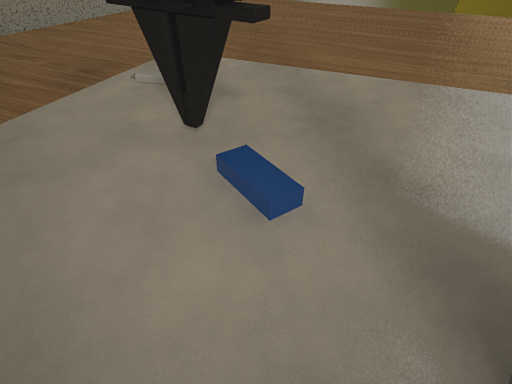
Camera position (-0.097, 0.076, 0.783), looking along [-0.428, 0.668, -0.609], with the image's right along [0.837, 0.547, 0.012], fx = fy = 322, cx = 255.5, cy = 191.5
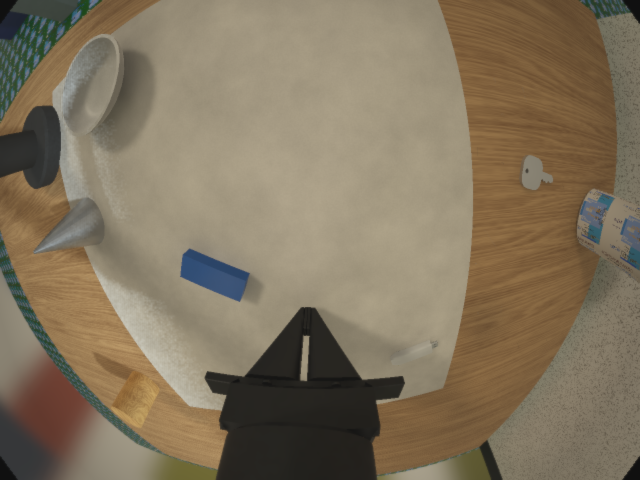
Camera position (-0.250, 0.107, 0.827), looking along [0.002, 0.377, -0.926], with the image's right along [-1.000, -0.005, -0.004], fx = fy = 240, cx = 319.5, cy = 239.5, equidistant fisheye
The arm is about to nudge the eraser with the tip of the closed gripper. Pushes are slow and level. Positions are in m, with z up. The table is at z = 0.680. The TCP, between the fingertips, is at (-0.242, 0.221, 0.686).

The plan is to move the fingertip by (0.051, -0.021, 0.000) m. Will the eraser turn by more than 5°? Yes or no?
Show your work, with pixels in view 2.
The push goes from (308, 310) to (238, 285).
In view 2, it goes mostly left.
The center of mass is at (213, 275).
The push's line passes through the center of mass.
Pushing left, through the center of mass, slides it with almost no turn.
Answer: No
